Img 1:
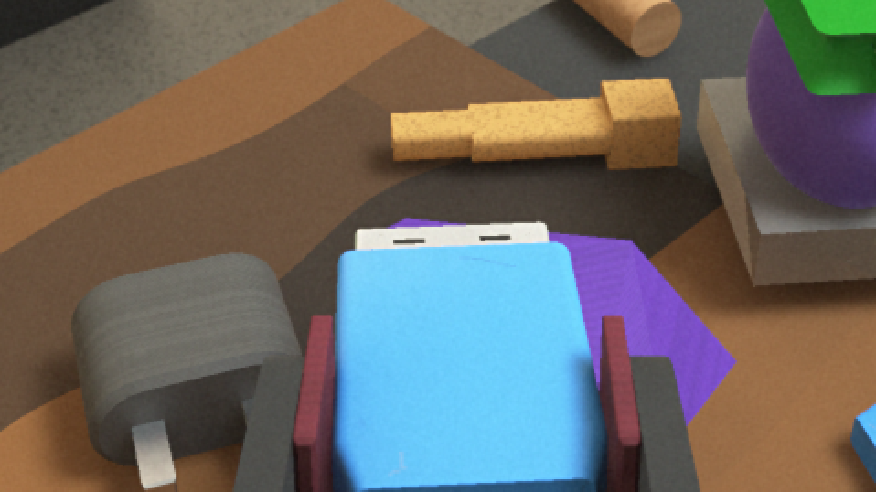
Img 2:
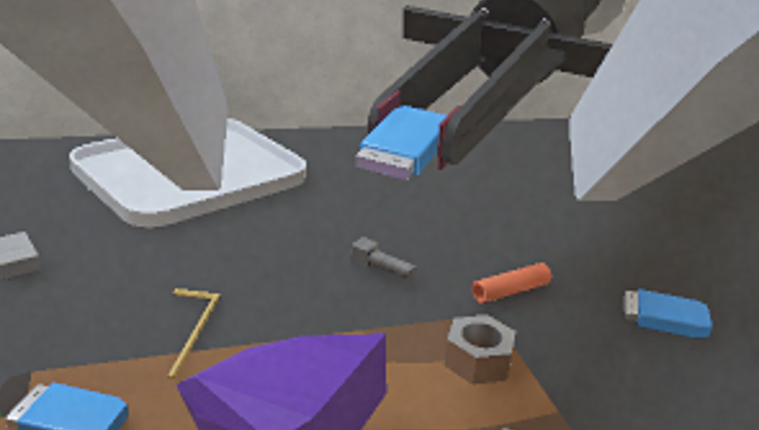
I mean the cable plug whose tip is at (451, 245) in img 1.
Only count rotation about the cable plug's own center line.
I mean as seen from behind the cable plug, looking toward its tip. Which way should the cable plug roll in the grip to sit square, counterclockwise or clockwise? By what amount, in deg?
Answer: 0°

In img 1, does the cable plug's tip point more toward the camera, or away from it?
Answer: away
